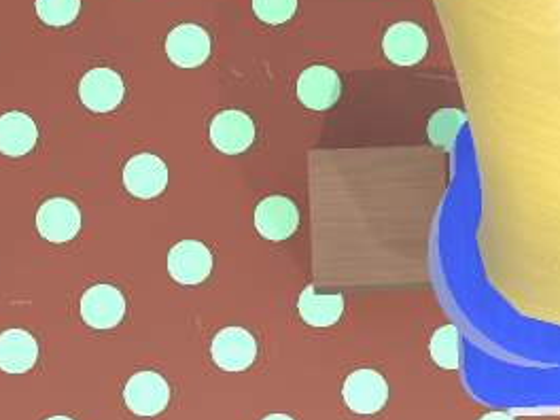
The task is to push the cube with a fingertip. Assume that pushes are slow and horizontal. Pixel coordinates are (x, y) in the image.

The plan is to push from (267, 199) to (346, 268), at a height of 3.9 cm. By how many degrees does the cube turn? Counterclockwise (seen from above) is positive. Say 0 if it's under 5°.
25
